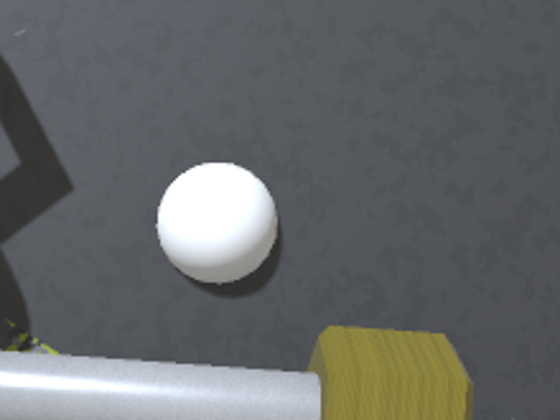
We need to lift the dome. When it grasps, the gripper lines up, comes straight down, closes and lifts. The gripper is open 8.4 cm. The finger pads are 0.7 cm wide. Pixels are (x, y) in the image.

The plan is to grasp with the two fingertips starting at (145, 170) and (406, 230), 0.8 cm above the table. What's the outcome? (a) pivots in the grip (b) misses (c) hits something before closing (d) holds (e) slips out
e
